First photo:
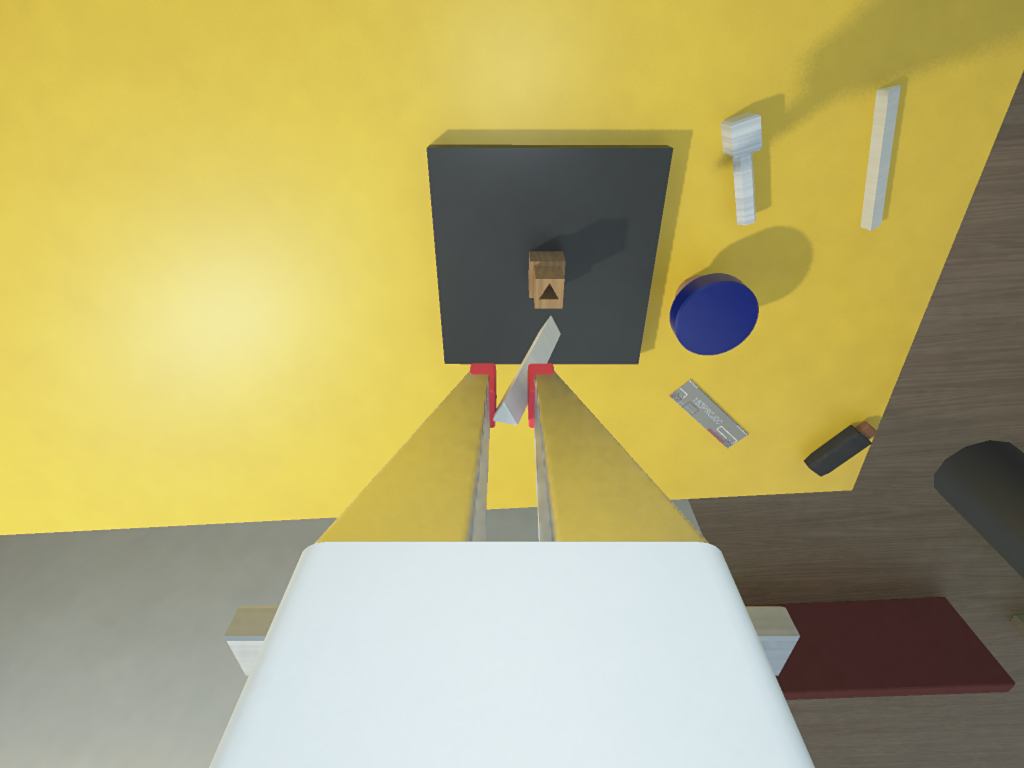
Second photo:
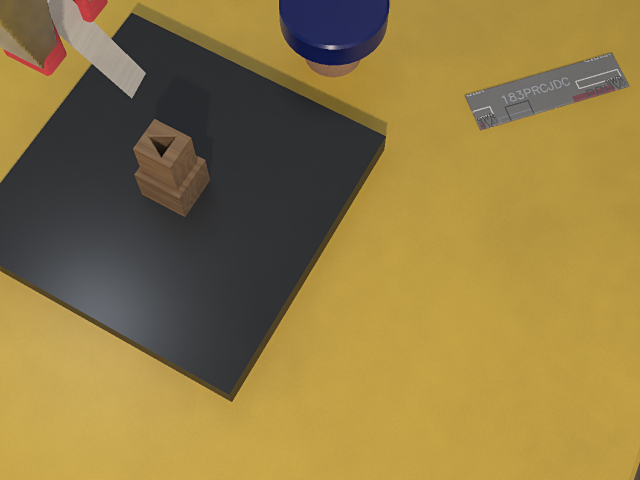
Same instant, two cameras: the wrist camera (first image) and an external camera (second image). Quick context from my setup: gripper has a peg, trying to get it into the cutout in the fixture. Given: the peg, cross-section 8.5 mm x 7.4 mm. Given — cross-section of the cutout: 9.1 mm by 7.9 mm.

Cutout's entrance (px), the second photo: [162, 143]
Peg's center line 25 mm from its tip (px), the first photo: [535, 355]
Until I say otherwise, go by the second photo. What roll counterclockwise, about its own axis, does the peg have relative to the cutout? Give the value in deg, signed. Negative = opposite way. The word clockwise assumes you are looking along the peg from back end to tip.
0
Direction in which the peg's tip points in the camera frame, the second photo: [0.15, 0.15, 0.98]
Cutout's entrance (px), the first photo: [549, 294]
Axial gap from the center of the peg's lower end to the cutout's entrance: 38 mm
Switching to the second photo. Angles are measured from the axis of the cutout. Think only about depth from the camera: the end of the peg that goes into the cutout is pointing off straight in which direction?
Away from the camera
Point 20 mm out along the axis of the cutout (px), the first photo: [552, 312]
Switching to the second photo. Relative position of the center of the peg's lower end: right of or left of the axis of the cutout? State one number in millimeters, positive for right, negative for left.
-3
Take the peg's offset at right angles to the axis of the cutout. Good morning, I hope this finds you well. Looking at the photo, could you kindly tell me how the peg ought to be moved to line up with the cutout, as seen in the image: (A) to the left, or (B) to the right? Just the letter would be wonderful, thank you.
B
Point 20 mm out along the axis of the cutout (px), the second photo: [152, 112]
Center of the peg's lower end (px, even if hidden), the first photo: [550, 326]
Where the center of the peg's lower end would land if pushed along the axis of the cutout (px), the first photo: [545, 289]
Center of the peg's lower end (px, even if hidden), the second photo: [132, 82]
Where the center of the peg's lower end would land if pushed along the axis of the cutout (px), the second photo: [153, 145]
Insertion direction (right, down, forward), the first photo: [0.00, -0.54, 0.84]
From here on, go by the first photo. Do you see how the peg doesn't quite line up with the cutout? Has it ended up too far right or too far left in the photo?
It's ended up too far left.
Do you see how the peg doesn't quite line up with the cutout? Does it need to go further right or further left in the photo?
It needs to go further right.
